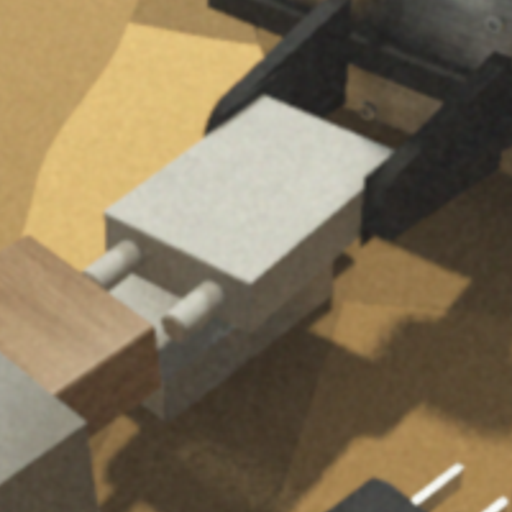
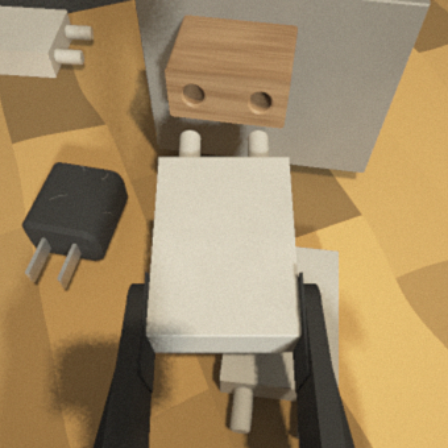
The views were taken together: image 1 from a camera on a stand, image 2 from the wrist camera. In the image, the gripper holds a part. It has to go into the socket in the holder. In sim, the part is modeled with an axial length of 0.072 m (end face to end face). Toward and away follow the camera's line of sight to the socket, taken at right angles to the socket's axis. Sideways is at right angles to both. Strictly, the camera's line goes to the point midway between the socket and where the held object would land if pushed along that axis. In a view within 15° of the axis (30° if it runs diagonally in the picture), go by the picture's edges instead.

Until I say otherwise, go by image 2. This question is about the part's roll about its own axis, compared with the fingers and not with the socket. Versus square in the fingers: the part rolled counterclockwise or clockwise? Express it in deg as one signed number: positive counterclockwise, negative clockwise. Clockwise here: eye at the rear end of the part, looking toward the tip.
0.0

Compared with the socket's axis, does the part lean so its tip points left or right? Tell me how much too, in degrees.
9.7° left

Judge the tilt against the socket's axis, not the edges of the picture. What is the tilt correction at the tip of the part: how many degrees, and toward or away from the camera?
2.8° away from the camera

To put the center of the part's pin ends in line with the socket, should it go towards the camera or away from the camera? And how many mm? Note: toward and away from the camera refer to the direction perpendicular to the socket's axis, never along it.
6.4 mm towards
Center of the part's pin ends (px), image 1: (130, 308)
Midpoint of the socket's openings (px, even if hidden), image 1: (92, 309)
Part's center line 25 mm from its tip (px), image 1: (206, 247)
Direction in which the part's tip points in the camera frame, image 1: [-0.57, 0.45, -0.69]
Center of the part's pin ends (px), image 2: (223, 137)
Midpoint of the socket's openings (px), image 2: (226, 99)
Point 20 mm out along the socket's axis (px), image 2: (216, 142)
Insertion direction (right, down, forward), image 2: [0.16, -0.88, 0.45]
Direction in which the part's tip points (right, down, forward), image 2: [0.00, -0.92, 0.38]
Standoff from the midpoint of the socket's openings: 9.5 mm
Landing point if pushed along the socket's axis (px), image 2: (228, 117)
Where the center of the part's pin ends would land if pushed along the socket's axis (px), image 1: (94, 332)
